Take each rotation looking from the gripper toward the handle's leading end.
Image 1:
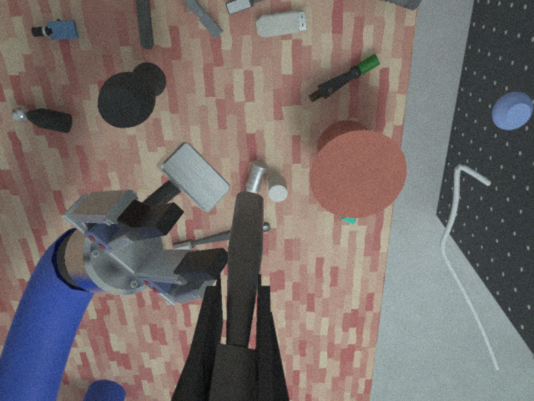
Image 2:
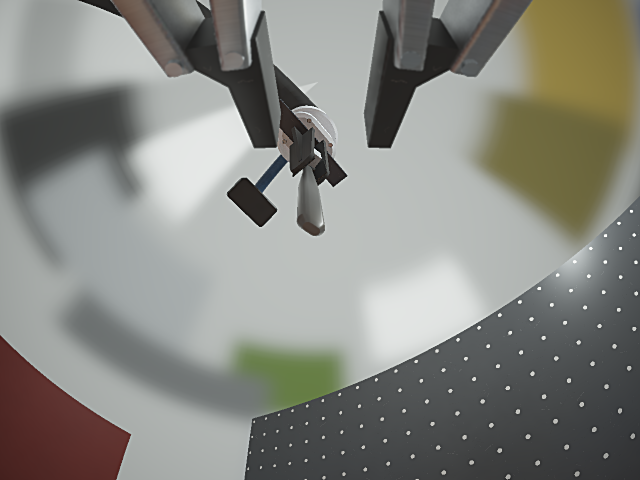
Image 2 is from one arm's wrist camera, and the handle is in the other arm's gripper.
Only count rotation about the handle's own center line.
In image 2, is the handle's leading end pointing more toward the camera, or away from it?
Toward

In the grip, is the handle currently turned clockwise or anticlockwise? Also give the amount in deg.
13° clockwise
